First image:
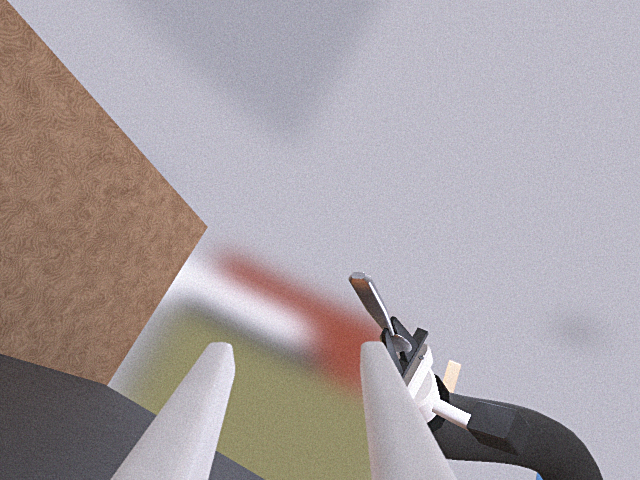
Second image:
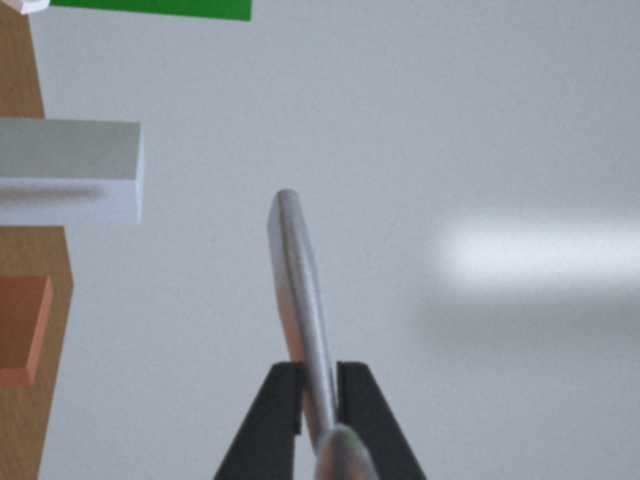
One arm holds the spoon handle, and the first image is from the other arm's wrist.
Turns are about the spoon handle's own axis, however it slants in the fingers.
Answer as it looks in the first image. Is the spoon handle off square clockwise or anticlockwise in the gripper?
anticlockwise
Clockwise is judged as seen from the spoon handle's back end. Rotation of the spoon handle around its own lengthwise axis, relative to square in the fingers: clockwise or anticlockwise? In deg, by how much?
clockwise, 16°
